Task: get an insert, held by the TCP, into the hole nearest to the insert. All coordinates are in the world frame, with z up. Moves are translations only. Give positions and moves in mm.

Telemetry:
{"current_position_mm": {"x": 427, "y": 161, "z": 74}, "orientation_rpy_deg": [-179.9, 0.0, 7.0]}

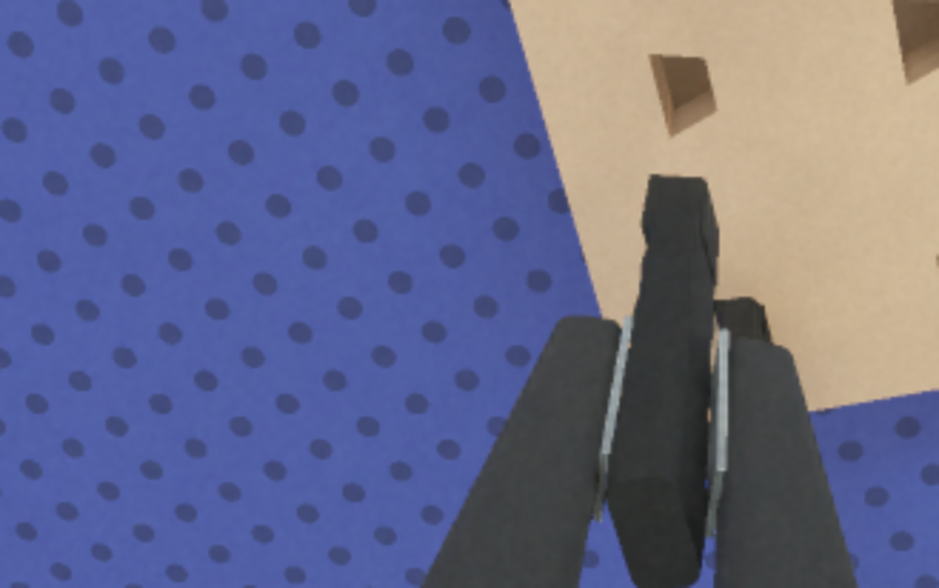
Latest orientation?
[-179.9, 0.0, 7.0]

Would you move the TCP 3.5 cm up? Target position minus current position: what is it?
{"x": 0, "y": 0, "z": 35}
